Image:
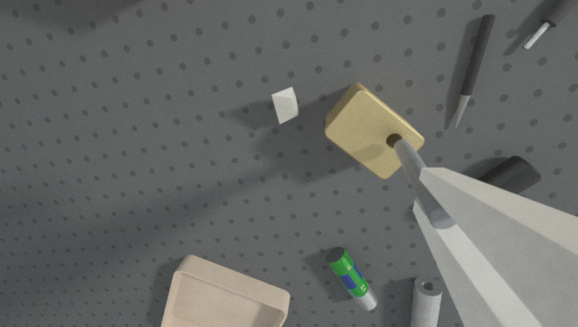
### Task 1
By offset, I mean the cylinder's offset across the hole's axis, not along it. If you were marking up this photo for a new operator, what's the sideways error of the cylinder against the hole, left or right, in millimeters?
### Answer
Right, 3.1 mm
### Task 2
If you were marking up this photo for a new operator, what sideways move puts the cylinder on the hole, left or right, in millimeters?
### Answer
Left, 3.1 mm
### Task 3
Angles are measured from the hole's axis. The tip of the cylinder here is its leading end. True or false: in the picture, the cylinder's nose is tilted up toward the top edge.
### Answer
True
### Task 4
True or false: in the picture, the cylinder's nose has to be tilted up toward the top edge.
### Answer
False
